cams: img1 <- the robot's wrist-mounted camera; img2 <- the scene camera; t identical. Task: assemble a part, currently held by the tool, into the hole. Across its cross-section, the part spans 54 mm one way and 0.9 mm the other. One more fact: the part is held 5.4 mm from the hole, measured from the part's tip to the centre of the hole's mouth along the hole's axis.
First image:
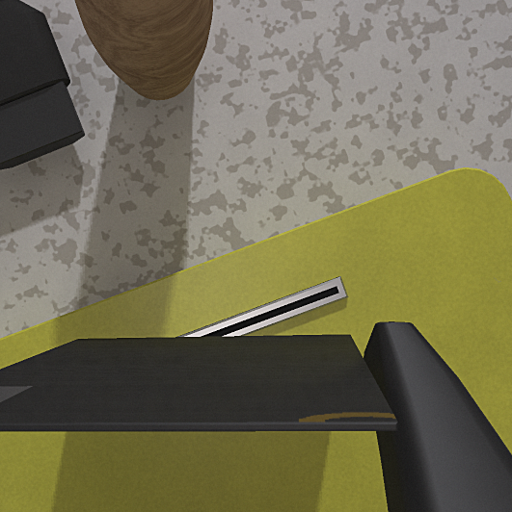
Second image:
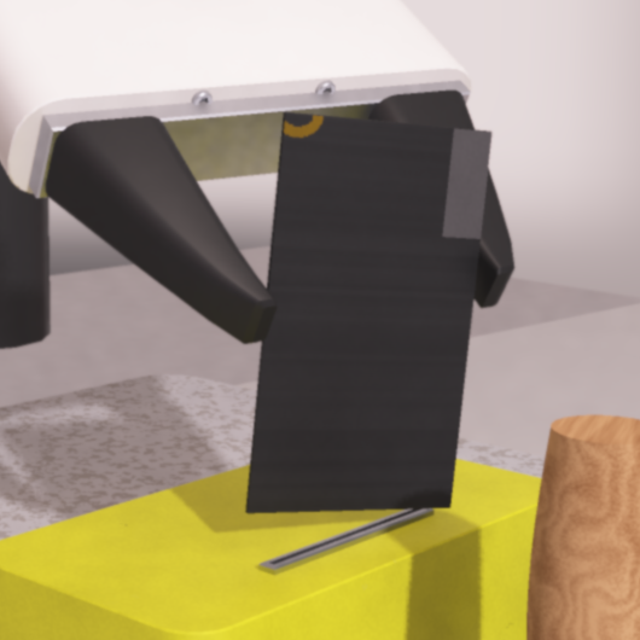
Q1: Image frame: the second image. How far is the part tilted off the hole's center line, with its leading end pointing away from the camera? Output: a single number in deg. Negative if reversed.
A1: -6
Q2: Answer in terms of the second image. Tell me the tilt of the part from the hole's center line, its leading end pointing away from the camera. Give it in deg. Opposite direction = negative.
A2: -6
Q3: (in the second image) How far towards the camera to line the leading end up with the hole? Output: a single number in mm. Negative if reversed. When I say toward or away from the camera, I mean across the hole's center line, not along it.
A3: 0
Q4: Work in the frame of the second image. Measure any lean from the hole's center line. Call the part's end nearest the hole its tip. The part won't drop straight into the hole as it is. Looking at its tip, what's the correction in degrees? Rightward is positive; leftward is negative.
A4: +4°
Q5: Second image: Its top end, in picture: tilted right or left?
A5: right
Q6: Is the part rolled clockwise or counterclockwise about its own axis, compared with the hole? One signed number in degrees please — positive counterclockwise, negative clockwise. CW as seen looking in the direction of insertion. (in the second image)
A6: -19
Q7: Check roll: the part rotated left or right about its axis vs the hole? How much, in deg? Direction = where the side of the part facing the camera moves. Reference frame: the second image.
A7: 19 degrees left
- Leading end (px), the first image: x=211, y=338
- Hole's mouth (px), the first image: x=211, y=336
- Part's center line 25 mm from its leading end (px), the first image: x=195, y=353
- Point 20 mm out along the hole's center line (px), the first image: x=212, y=342
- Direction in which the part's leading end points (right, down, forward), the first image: [0.13, -0.09, 0.99]
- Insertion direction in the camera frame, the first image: [0.02, -0.05, 1.00]
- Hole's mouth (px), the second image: x=350, y=534
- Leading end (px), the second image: x=351, y=510
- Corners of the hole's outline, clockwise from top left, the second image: x=271, y=561, x=417, y=507, x=422, y=509, x=276, y=563
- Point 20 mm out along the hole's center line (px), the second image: x=352, y=447
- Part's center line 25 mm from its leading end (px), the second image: x=362, y=399
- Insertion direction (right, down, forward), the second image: [0.01, 0.98, 0.20]
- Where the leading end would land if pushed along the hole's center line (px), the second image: x=350, y=533
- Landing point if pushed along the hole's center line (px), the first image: x=211, y=337
